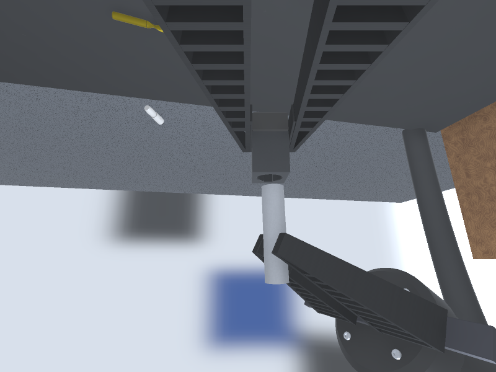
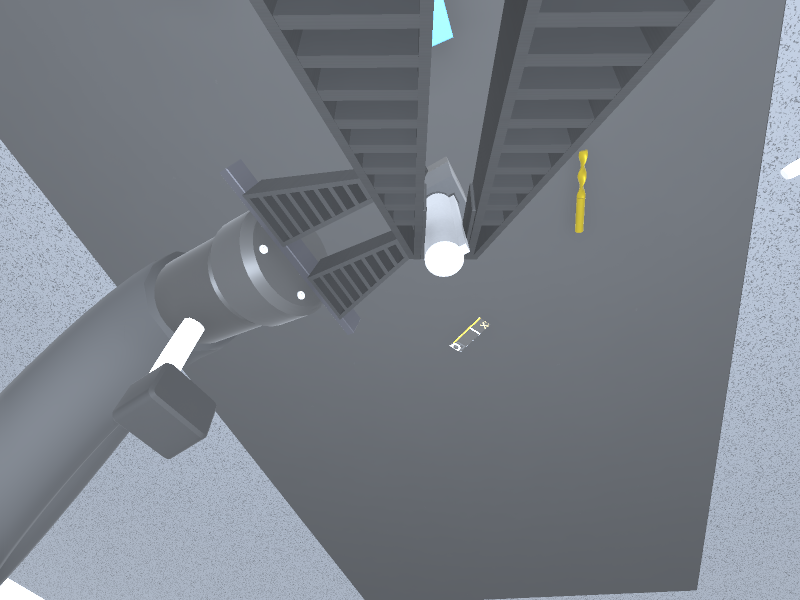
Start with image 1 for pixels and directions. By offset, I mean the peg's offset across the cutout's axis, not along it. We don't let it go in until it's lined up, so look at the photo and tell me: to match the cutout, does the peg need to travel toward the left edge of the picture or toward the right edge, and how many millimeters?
Toward the left edge, 2 mm
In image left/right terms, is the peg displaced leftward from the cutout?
No
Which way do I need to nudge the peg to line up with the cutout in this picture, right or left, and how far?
Left, 2 mm
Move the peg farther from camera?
No
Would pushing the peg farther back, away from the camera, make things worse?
Yes
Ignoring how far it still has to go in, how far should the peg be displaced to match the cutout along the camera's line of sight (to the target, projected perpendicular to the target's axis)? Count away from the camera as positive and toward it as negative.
-1 mm
